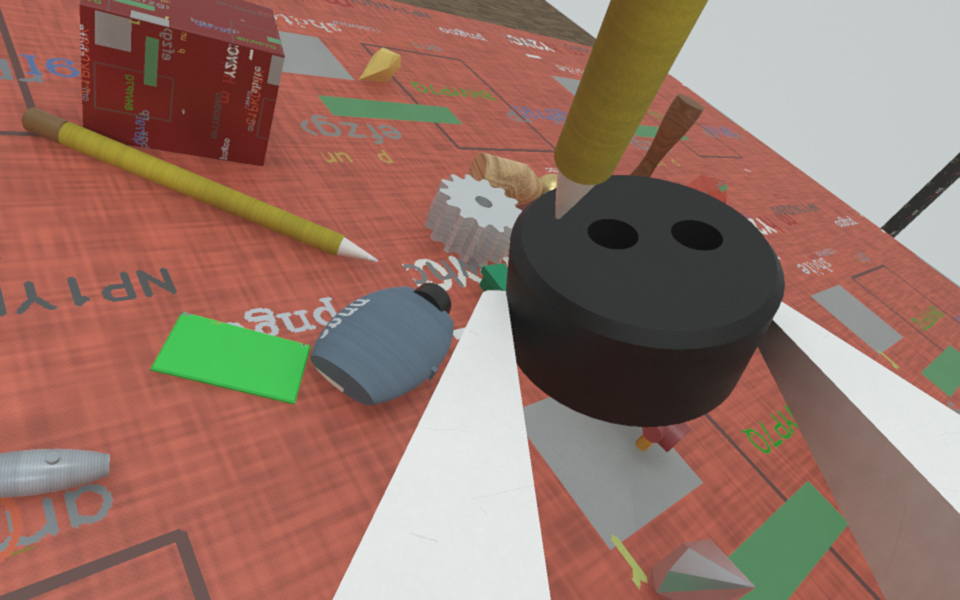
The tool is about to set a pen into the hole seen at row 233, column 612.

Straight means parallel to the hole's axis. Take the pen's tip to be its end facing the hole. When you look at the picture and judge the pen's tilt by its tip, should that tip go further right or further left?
The tip should go further right.

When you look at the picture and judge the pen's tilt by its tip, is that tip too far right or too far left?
The tip is too far left.

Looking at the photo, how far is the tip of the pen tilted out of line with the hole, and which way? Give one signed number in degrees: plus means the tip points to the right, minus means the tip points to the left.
-10°

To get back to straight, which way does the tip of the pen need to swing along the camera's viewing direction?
Toward the camera

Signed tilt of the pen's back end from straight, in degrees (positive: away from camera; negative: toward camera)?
-21°

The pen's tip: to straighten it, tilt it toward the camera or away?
Toward, by 21°.

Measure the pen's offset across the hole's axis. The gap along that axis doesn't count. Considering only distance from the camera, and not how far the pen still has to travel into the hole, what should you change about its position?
Move it farther from the camera

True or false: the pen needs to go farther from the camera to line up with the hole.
True

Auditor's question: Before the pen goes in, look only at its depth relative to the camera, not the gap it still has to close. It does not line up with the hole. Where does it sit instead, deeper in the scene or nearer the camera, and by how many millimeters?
Nearer the camera, 9.4 mm

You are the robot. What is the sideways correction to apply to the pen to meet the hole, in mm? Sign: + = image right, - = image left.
+10.7 mm
